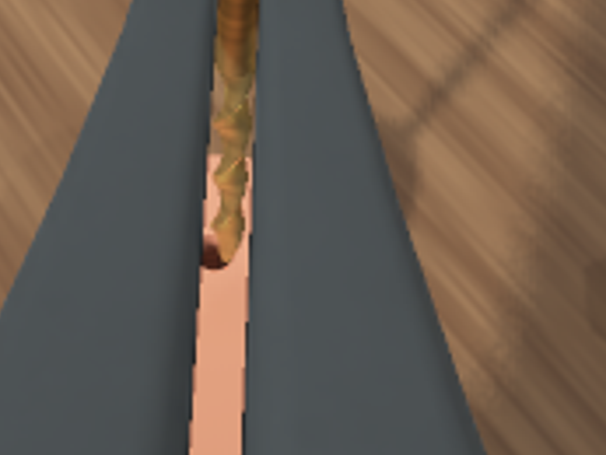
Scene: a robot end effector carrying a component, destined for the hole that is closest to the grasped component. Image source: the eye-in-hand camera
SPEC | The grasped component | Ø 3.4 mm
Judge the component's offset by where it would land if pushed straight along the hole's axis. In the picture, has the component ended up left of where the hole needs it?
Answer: No
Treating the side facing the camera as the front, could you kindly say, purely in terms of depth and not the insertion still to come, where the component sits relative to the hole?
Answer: In front of it
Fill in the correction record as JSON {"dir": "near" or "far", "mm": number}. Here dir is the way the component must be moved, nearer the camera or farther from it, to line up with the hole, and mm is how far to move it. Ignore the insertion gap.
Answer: {"dir": "far", "mm": 2.2}
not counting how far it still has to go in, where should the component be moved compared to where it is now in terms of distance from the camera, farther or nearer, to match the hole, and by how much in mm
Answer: farther, 2.2 mm
